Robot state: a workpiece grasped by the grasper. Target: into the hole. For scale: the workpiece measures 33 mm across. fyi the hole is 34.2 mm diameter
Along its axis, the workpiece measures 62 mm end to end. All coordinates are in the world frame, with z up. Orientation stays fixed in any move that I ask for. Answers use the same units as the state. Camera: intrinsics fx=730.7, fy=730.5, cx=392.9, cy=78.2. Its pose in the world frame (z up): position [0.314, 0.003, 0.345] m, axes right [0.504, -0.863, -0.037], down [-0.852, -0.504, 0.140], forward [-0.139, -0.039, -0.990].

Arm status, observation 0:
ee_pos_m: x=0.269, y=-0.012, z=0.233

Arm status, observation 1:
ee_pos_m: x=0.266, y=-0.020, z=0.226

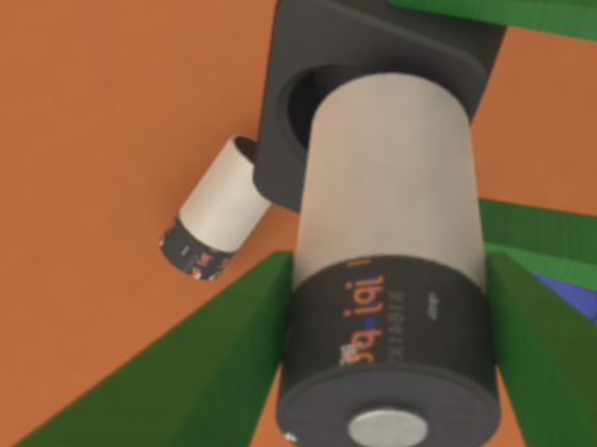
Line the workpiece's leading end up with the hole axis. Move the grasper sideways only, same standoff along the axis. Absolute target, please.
x=0.257, y=-0.014, z=0.220
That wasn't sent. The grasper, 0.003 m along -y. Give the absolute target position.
x=0.266, y=-0.023, z=0.226
